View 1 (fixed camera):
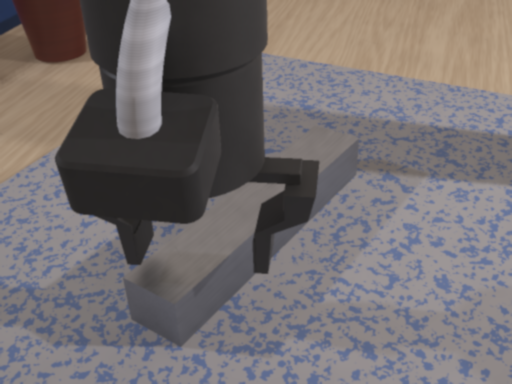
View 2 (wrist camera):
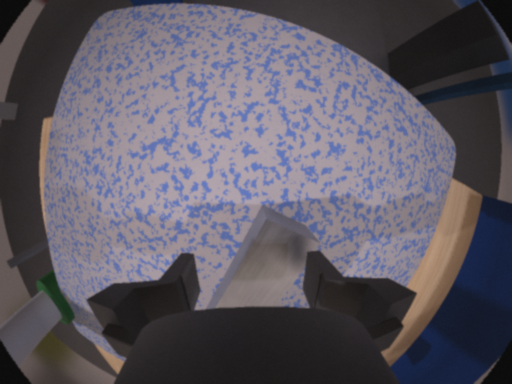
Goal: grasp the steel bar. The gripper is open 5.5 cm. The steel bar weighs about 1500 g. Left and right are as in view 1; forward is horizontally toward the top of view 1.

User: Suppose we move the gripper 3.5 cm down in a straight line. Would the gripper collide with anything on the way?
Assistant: Yes
